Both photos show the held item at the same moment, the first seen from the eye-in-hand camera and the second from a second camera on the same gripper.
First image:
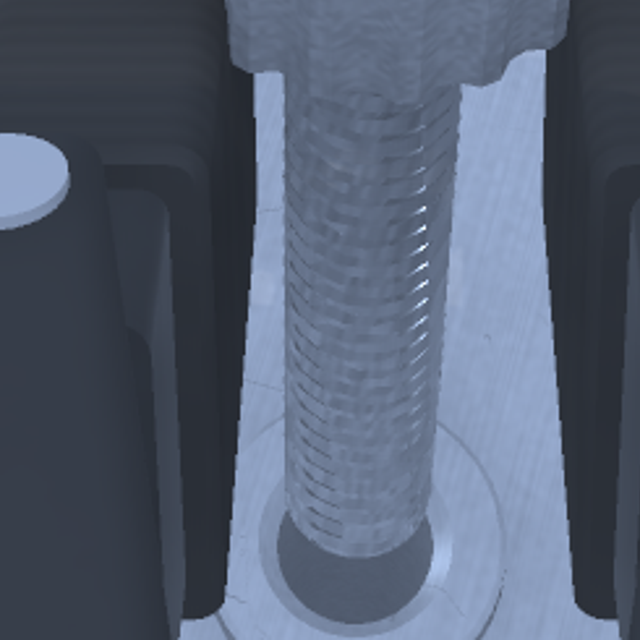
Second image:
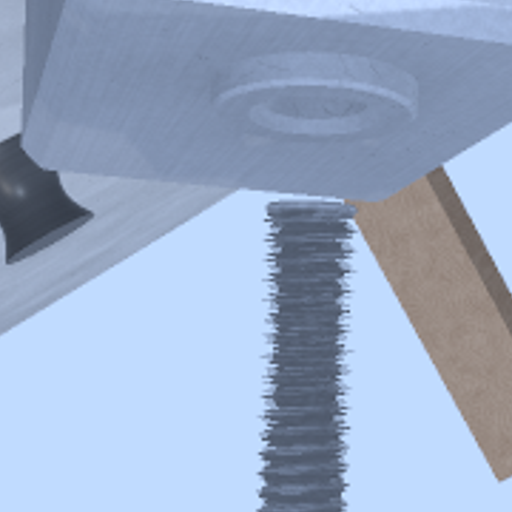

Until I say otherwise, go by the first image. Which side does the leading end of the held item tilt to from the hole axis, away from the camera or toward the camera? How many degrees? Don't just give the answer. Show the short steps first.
If it were straight, the held item would be seen about 20° from end-on
It's seen about 27° from end-on
Its back end leans 27 - 20 = 7° away from the camera, so its leading end points toward the camera
Answer: 7° toward

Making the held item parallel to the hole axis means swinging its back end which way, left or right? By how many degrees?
0°

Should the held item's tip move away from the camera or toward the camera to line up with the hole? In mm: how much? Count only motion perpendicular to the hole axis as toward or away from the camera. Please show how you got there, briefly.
The first image: leading end at (358, 493), hole at (355, 538)
The second image: leading end at (311, 204), hole at (314, 116)
Let g be the gap along the axis, d the offset away from the first image's camera, and s the offset to the right in the first image
s ≈ 0.0 mm
In the first image it looks 2.3 mm out along the axis: 0.33 g + 0.94 d = 2.3
In the second image it looks 7.1 mm out along the axis: 0.96 g + 0.28 d - 0.02 s = 7.1
Solving: g = 7.4 mm, d = -0.2 mm
Answer: 0.2 mm away
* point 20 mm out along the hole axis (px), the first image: (363, 400)
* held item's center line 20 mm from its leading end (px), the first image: (365, 295)
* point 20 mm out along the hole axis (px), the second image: (306, 355)
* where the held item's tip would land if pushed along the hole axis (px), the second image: (314, 115)
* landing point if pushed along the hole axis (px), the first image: (355, 540)

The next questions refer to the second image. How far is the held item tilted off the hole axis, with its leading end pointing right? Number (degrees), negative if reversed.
0

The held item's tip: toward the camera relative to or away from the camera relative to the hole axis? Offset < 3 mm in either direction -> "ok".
ok

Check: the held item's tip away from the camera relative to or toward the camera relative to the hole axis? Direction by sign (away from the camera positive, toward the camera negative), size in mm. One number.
-0.1
